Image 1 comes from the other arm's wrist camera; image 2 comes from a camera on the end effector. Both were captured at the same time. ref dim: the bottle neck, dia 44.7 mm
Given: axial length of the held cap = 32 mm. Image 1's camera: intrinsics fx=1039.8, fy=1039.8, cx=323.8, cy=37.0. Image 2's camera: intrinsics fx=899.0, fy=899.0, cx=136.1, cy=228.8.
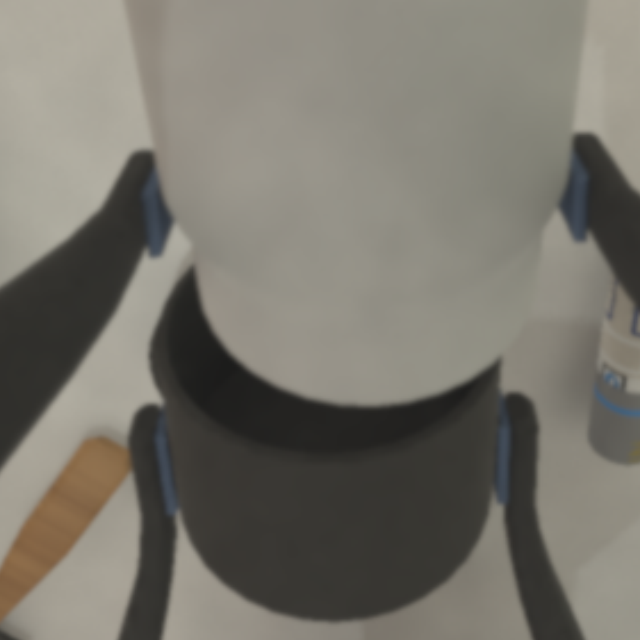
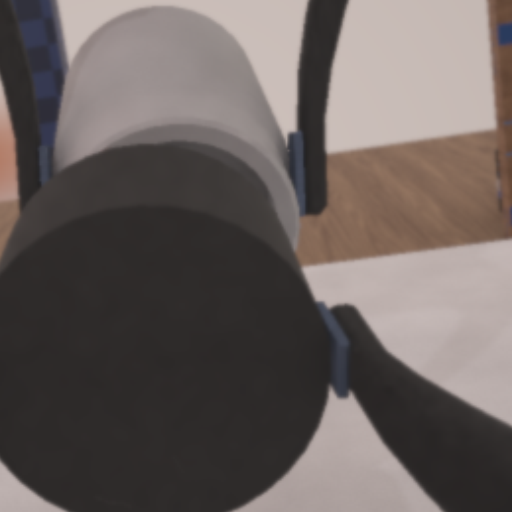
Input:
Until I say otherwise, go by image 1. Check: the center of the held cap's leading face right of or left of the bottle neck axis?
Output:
Left

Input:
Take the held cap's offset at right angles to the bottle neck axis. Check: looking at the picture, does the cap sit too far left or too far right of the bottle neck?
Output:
Too far left
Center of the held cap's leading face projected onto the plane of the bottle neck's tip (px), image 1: (323, 252)
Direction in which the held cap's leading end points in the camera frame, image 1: [-0.03, -0.88, -0.48]

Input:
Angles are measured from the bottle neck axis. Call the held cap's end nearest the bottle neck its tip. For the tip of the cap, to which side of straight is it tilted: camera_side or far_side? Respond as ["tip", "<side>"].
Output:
["tip", "far_side"]

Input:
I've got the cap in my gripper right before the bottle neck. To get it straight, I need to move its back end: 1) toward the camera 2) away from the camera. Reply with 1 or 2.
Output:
2
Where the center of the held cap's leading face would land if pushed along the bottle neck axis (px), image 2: (145, 246)
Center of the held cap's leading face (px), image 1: (328, 319)
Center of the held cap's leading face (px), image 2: (148, 285)
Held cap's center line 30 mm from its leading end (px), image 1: (334, 462)
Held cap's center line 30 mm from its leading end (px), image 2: (148, 371)
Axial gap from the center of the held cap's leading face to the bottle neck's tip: 14.0 mm
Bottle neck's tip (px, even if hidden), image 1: (367, 261)

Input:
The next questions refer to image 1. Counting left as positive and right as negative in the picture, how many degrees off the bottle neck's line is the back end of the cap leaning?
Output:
2°

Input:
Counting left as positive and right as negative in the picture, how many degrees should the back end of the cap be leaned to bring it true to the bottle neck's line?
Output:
-2°
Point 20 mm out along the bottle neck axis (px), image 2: (184, 292)

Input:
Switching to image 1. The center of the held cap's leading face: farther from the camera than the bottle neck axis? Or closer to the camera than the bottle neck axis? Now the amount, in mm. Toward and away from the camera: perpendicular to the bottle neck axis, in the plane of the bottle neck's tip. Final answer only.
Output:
Farther, 2.1 mm

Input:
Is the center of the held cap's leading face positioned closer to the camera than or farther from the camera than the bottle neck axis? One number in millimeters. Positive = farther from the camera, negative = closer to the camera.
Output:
2.1
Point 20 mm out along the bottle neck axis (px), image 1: (371, 355)
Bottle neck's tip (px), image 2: (177, 235)
